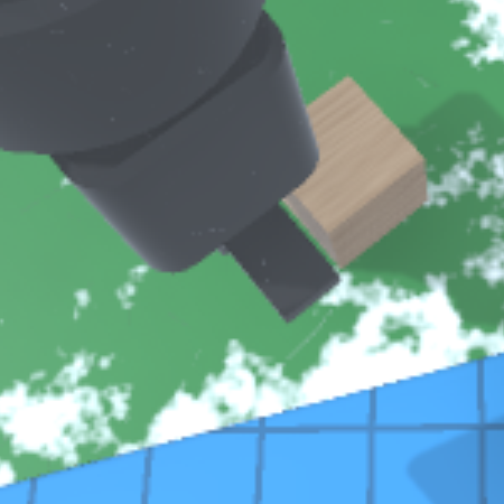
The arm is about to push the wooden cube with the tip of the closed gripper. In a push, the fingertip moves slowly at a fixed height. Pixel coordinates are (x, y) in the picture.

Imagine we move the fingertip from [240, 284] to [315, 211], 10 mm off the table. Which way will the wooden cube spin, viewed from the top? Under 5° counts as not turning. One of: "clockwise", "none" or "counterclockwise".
none
